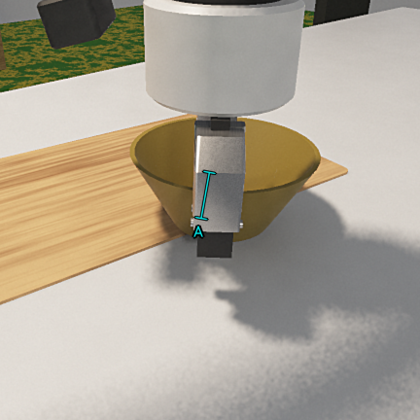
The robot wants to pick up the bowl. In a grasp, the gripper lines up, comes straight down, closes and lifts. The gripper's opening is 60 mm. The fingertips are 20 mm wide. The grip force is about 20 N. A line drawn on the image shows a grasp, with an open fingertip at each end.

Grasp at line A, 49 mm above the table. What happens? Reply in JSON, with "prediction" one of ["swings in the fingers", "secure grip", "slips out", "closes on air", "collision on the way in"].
{"prediction": "swings in the fingers"}
